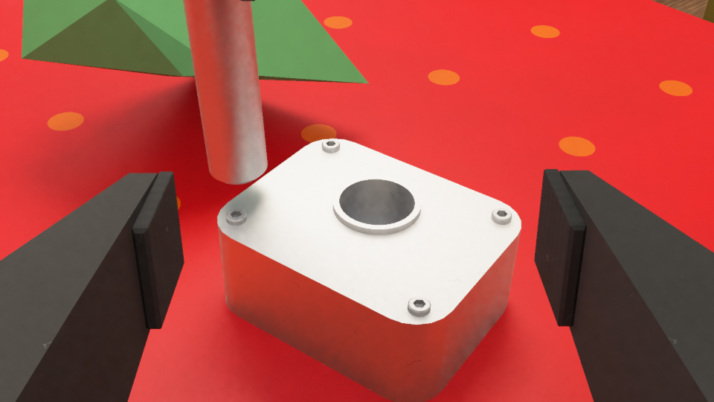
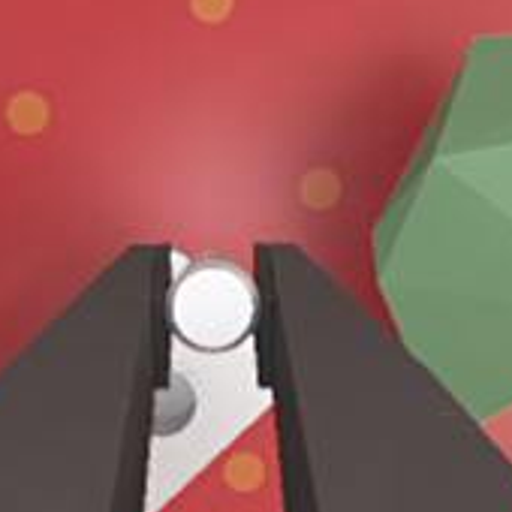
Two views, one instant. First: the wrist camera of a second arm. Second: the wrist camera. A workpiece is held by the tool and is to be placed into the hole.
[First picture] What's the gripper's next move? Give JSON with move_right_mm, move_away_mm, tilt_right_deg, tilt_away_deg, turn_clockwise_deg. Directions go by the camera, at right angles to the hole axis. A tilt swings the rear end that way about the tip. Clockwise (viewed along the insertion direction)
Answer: {"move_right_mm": 30.6, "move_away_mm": -7.9, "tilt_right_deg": 2, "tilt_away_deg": 0, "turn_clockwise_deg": 0}
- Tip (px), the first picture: (239, 170)
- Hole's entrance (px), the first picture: (377, 201)
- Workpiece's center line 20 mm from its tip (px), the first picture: (229, 93)
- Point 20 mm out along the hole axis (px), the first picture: (380, 124)
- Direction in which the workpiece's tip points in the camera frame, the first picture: [0.02, 0.79, 0.61]
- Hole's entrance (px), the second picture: (160, 402)
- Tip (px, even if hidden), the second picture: (212, 278)
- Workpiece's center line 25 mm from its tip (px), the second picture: (212, 285)
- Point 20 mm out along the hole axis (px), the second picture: (154, 427)
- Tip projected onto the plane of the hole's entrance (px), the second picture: (212, 276)
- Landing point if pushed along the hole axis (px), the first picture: (239, 182)
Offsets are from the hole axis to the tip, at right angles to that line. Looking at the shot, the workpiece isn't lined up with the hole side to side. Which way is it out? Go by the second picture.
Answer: Right
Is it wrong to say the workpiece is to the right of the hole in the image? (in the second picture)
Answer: No
